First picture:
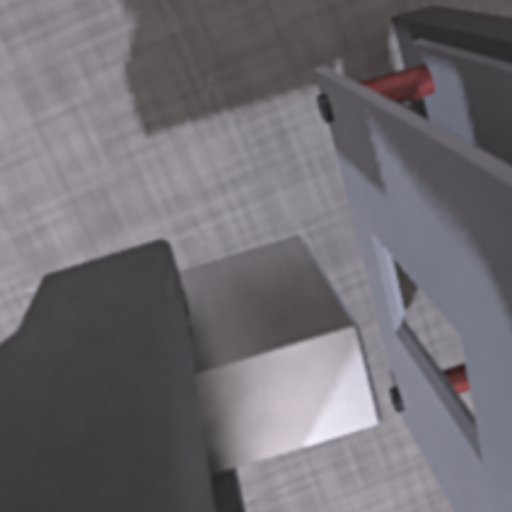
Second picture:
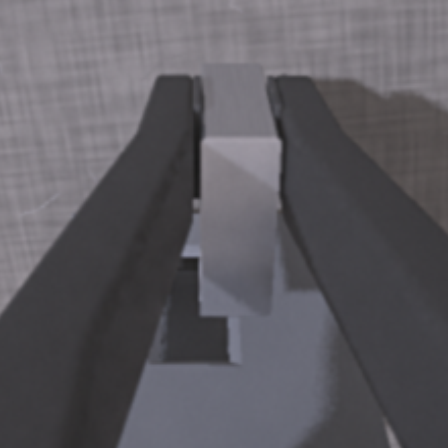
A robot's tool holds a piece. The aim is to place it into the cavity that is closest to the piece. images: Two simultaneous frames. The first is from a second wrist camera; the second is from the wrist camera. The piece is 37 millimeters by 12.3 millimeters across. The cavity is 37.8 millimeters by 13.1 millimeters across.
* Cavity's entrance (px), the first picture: (421, 334)
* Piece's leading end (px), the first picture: (338, 316)
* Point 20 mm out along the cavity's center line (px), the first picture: (279, 378)
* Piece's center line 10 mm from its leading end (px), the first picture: (263, 339)
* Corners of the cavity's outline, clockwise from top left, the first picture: (377, 248), (457, 345), (475, 442), (395, 325)
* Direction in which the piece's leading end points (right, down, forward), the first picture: [0.95, -0.29, -0.07]
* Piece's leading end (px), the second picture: (231, 261)
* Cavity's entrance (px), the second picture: (195, 298)
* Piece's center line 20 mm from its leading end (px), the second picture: (234, 169)
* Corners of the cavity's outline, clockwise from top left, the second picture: (167, 249), (225, 250), (230, 358), (159, 357)
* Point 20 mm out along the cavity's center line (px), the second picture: (196, 214)
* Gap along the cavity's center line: 10.6 mm
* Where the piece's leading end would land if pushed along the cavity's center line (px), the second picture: (230, 305)
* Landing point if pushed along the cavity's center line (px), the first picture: (416, 292)
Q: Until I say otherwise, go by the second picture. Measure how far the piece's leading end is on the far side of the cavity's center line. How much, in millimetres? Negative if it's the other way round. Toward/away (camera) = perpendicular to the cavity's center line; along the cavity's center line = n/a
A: -2.0
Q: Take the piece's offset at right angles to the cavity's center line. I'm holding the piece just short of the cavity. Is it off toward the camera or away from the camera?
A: It's off toward the camera.
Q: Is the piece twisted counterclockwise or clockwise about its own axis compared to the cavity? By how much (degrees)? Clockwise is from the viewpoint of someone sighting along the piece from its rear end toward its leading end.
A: 1° counterclockwise
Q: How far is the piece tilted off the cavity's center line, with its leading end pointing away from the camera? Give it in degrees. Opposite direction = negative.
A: 0
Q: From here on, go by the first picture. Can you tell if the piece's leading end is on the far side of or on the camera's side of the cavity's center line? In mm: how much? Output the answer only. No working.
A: 4.9 mm to the camera's side
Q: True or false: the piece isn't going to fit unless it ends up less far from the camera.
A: False
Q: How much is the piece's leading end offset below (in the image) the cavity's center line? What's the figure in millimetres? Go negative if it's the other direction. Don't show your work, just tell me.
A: -5.4
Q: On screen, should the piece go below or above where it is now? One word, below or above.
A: below
